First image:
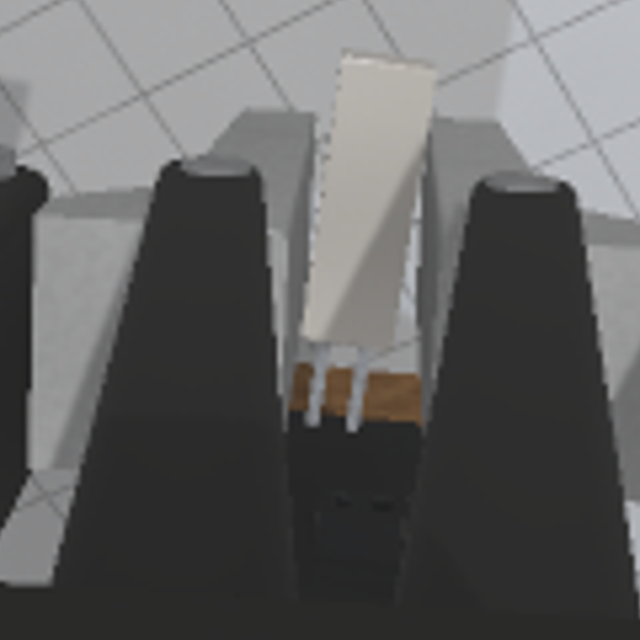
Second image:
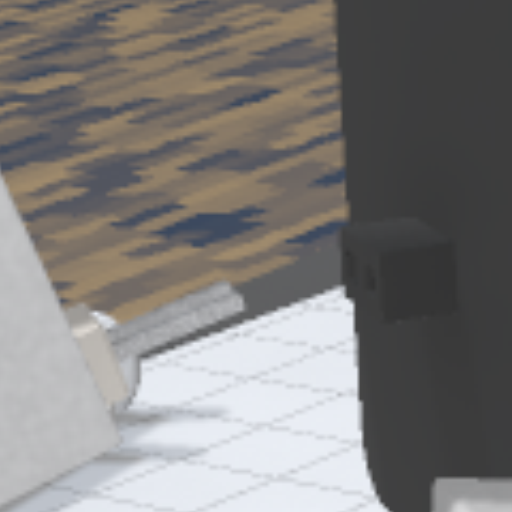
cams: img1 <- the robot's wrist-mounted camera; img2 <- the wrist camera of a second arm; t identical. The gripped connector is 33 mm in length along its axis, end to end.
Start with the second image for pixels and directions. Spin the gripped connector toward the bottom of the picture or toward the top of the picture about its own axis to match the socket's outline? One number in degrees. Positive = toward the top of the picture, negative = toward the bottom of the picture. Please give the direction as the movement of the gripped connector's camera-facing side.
-4
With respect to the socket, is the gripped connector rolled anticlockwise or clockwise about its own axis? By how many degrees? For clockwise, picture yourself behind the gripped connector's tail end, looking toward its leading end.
4° anticlockwise
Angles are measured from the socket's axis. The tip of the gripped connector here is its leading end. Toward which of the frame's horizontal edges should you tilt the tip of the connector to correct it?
Toward the bottom edge
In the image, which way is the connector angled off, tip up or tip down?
Tip up
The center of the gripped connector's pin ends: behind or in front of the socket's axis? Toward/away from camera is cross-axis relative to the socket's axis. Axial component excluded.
in front
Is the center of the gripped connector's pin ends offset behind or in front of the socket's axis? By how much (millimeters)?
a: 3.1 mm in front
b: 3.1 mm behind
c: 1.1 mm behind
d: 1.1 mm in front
a
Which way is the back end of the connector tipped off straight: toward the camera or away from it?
The back end is tipped away from the camera.
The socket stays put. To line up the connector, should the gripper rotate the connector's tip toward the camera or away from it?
Rotate the tip 9° away from the camera.
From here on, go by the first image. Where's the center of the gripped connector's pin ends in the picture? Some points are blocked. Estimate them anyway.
(332, 426)
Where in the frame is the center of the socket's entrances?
(362, 502)
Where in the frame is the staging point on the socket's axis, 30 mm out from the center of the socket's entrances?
(378, 214)
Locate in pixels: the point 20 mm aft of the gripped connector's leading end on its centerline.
(366, 207)
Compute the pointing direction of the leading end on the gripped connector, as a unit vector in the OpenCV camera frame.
[-0.15, 0.96, 0.22]
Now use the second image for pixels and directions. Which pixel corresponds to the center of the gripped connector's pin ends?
(235, 294)
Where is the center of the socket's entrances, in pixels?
(360, 274)
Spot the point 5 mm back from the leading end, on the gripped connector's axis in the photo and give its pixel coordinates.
(157, 327)
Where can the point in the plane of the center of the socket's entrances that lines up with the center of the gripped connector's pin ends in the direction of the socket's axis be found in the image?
(375, 273)
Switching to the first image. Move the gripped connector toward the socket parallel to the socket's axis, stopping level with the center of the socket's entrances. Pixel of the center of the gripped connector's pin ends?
(328, 504)
